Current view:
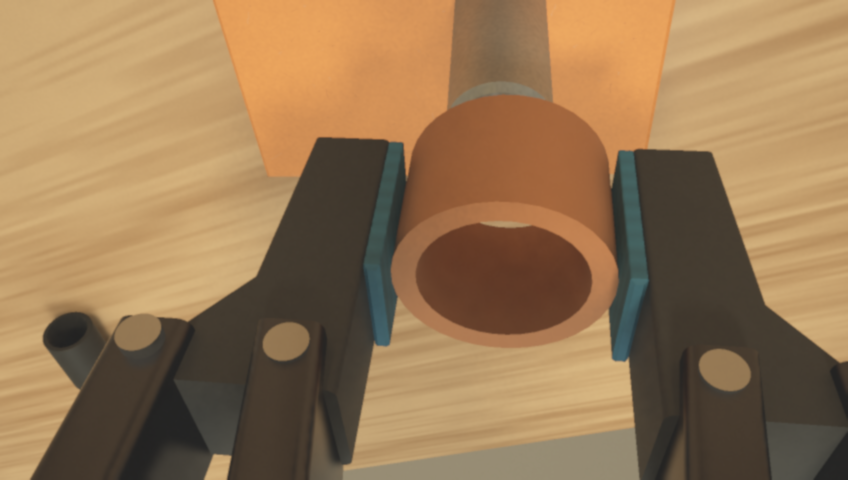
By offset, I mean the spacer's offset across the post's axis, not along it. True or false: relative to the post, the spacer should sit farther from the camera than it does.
True
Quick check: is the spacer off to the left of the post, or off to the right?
It's off to the right.
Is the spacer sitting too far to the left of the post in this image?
No
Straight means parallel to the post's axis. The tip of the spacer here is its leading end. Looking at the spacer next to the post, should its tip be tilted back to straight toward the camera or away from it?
Its tip should be tilted back toward the camera.
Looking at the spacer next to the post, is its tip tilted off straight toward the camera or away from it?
Its tip is tilted off away from the camera.
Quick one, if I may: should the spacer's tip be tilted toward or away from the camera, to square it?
Toward
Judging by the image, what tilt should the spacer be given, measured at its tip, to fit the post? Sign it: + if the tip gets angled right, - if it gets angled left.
-2.2°
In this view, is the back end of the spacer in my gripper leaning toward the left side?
Yes
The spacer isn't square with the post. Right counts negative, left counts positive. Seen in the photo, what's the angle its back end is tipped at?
2.2°
